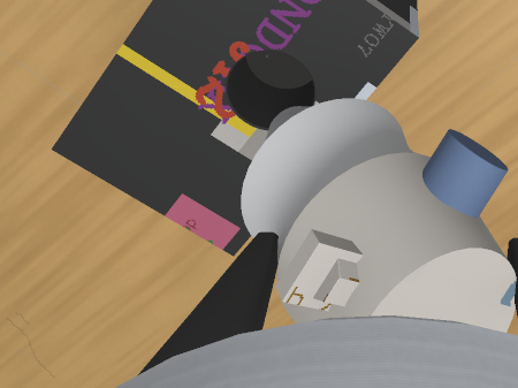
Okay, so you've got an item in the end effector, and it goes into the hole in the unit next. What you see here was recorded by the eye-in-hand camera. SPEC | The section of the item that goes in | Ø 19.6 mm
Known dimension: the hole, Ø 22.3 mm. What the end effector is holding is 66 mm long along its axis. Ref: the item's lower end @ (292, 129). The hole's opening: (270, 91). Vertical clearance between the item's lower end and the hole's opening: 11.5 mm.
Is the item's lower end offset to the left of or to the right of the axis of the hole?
Right
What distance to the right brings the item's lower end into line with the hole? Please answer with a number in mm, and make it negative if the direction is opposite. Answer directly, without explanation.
-8.1
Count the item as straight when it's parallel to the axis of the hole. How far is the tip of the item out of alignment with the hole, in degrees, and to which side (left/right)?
28.0 degrees, left
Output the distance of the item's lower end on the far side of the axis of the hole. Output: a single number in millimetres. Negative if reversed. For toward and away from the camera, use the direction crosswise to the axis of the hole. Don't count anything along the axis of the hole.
1.3
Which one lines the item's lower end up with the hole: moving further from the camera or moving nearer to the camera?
Nearer
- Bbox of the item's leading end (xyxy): [267, 106, 316, 152]
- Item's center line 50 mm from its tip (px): (392, 267)
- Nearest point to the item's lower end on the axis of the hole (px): (261, 115)
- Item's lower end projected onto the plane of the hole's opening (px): (299, 105)
